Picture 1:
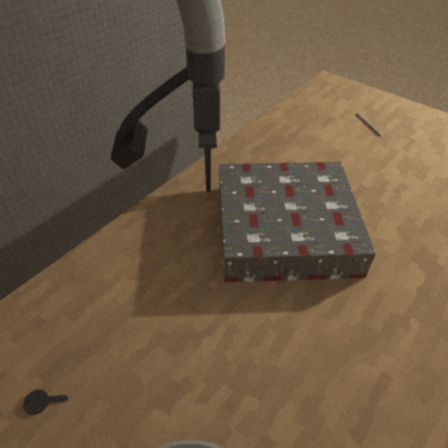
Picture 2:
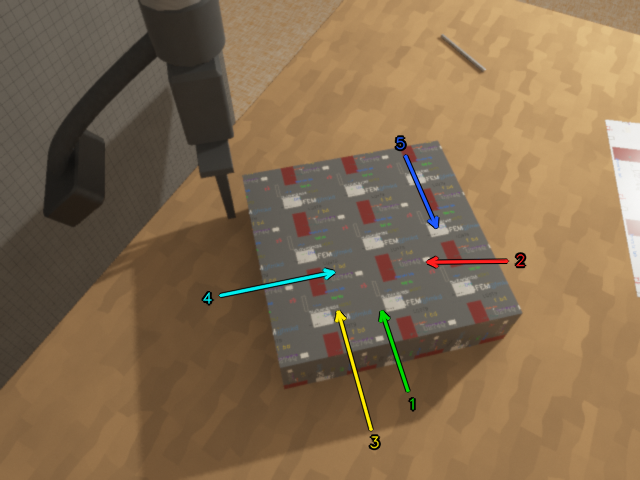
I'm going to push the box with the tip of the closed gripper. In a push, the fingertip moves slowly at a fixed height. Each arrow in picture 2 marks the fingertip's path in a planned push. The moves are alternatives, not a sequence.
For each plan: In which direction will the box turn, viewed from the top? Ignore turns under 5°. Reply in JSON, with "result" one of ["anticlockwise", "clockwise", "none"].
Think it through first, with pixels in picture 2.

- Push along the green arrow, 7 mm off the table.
Center of mass: (367, 253)
Path: (407, 390) to (382, 312)
The line of the push goes through the center of mass.
That leaves almost no lever to turn it.
Answer: {"result": "none"}

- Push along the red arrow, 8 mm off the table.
Center of mass: (367, 253)
Path: (506, 261) to (428, 262)
Looking along the push, its line passes 1 mm right of the center of mass.
That leaves almost no lever to turn it.
Answer: {"result": "none"}
